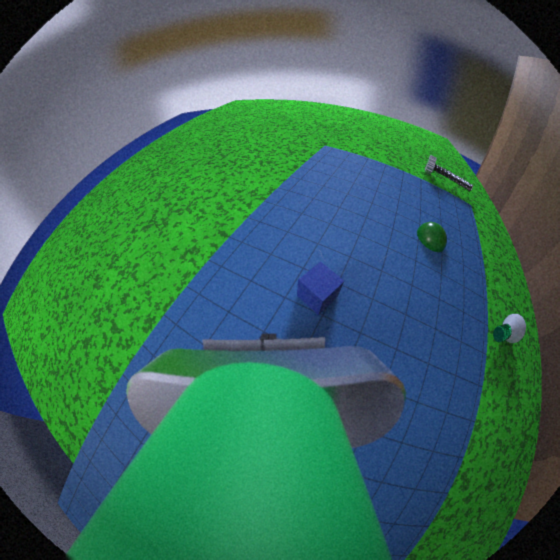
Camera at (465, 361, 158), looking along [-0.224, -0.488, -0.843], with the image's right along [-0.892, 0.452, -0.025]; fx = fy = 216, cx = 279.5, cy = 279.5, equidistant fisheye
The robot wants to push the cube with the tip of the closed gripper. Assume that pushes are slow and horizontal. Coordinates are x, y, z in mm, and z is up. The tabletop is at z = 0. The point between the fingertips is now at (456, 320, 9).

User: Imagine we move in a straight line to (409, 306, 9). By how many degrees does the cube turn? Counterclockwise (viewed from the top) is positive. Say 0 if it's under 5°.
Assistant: 17

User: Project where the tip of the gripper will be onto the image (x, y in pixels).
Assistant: (316, 301)
